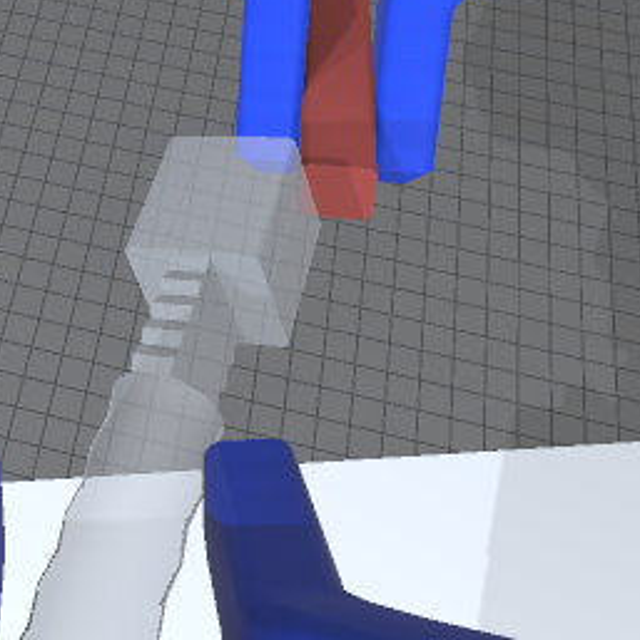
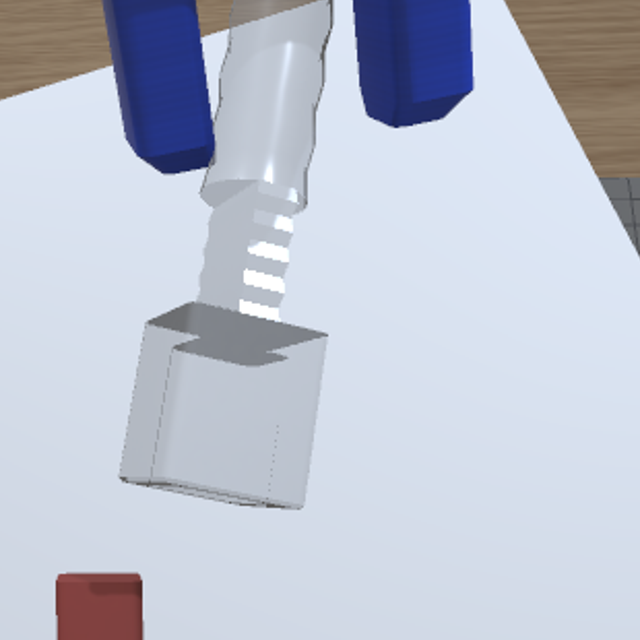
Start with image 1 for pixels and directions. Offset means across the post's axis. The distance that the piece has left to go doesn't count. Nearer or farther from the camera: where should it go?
farther
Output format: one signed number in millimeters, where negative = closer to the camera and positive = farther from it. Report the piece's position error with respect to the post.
-7.3
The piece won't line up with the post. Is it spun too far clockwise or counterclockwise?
It's spun 16° too far counterclockwise.
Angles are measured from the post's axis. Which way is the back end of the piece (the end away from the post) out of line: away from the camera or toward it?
Away from the camera
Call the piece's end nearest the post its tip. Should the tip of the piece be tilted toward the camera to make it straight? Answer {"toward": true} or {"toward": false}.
{"toward": false}
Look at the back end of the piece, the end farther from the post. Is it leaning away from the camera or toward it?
Away
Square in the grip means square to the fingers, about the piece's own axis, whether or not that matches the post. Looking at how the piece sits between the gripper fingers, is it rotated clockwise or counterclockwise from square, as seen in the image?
Counterclockwise
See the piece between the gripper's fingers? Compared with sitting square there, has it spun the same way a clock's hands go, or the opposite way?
It has spun the opposite way to a clock's hands, by 17°.
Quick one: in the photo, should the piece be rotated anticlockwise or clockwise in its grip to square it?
It should be rotated clockwise in its grip.
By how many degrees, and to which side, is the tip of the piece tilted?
11° to the right
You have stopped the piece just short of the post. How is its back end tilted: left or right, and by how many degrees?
Left, 11°
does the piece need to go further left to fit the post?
no
